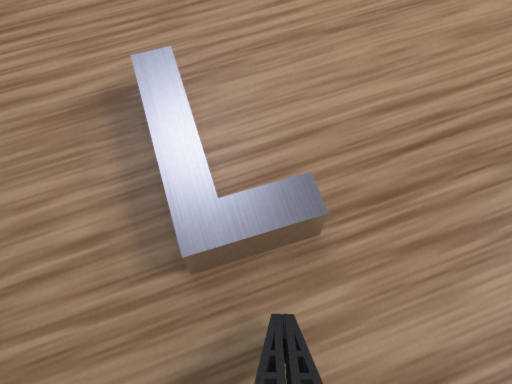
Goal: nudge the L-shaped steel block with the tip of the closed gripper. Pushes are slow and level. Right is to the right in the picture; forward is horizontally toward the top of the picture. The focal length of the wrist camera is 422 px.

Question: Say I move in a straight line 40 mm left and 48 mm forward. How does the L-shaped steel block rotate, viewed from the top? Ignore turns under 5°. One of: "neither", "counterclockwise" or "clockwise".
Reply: clockwise

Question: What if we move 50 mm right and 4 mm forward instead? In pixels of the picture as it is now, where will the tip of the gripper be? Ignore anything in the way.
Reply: (404, 315)

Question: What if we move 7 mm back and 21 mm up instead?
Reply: (285, 338)

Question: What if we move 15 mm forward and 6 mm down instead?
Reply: (280, 291)

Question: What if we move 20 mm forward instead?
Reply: (280, 277)

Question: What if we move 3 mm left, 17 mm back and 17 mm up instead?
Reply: (277, 368)
